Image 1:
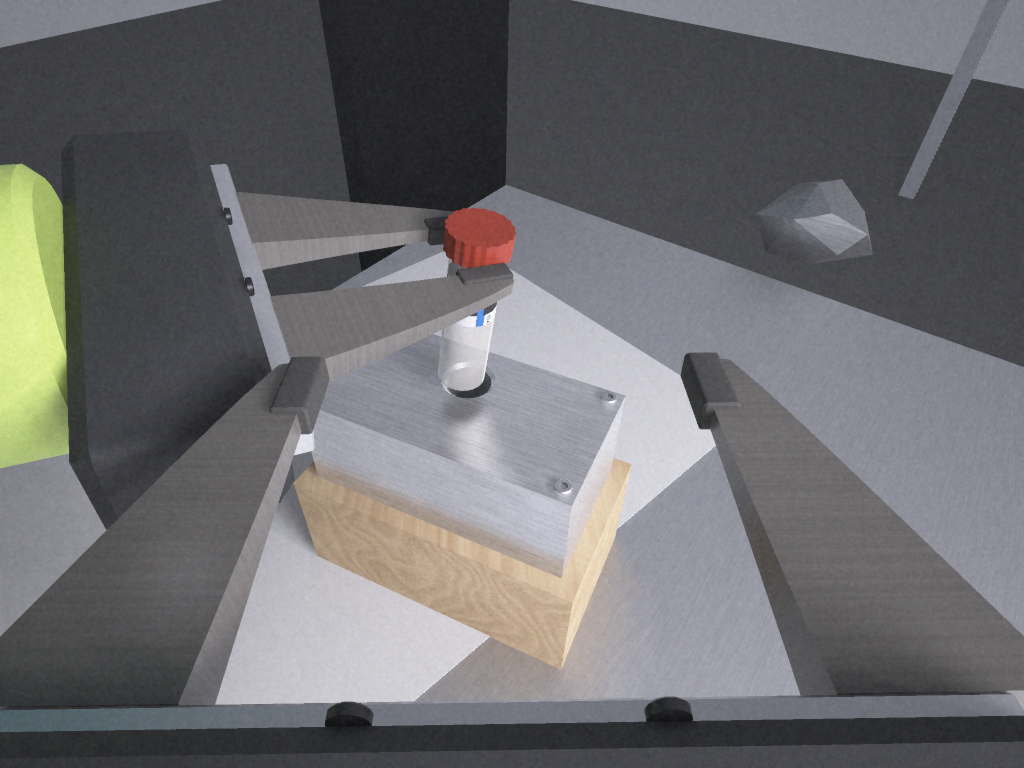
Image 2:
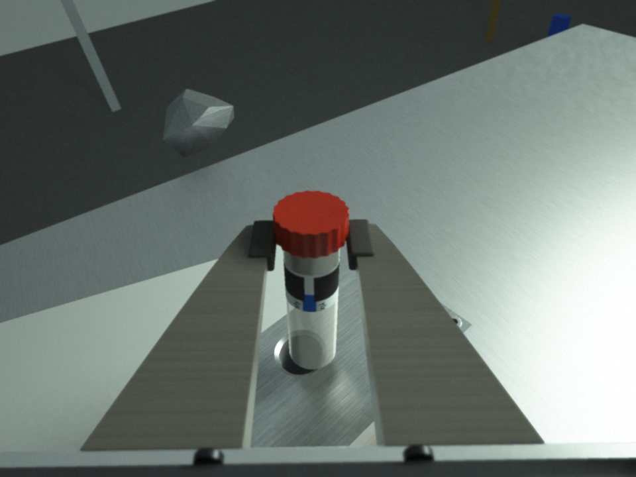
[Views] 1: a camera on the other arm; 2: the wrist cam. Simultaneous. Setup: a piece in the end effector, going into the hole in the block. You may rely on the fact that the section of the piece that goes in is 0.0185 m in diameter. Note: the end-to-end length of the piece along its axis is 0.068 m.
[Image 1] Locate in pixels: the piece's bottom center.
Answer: x=460, y=375
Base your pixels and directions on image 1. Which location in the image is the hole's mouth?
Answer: x=468, y=379
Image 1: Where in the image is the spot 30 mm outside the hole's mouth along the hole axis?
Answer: x=466, y=321
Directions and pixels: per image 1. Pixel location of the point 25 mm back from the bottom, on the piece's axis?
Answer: x=467, y=328
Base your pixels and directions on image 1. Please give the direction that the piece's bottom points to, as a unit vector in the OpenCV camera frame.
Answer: [-0.15, 0.69, 0.71]
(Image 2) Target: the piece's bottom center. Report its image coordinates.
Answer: x=312, y=351
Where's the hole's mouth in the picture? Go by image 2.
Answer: x=300, y=352
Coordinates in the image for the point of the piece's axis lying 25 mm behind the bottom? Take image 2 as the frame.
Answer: x=312, y=308
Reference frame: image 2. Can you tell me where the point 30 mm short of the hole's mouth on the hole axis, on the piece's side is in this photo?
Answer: x=290, y=310
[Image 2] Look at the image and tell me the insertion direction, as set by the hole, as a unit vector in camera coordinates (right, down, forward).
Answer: [0.10, 0.71, 0.69]
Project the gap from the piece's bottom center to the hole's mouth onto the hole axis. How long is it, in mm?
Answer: 9.2 mm
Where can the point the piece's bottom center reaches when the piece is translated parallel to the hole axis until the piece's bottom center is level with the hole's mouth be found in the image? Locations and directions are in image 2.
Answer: x=314, y=362
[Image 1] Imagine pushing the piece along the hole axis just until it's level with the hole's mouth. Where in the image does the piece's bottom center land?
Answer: x=461, y=392
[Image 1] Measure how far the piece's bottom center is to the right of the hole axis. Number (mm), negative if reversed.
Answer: -2.9
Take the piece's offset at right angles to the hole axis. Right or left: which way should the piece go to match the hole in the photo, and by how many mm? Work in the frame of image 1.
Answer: Right, 2.9 mm
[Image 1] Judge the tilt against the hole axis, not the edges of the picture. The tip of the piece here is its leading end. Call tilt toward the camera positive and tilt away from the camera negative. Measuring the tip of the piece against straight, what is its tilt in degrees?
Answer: -3°
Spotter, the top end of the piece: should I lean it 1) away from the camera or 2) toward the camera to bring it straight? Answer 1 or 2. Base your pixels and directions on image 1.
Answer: 1
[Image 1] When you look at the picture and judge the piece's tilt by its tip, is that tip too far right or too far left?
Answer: The tip is too far left.
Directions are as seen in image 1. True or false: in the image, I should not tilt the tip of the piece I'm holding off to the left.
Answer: True
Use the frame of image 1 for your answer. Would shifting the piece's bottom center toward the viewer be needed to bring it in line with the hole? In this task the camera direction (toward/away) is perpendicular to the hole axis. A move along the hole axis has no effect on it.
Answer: no
